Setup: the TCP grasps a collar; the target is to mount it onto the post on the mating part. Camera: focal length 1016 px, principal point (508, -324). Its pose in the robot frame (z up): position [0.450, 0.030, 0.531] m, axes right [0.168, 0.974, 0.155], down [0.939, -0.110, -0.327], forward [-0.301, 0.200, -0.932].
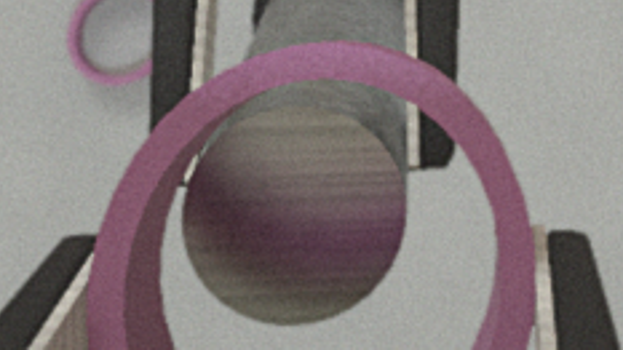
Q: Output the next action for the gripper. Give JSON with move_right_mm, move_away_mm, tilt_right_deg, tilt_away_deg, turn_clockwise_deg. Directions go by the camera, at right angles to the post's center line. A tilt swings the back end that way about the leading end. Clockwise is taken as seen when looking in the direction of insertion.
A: {"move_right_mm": -4.5, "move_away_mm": 2.0, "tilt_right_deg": 5, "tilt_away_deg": 19, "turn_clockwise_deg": 0}
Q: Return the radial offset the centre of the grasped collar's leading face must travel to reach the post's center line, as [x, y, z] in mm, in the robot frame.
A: [0.3, -4.8, -0.7]
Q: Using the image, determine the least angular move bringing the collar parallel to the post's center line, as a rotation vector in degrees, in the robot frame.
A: [1, 20, 2]
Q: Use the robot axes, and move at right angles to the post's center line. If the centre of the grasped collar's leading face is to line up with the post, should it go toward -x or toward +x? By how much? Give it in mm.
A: 0.3 mm +x
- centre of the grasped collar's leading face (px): (330, 250)
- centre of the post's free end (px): (295, 216)
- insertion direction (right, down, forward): [-0.08, -0.02, 1.00]
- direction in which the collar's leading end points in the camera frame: [-0.05, 0.32, 0.95]
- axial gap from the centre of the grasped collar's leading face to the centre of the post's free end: 8.8 mm
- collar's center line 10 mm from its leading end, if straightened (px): (320, 311)
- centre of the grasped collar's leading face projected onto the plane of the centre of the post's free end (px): (337, 205)
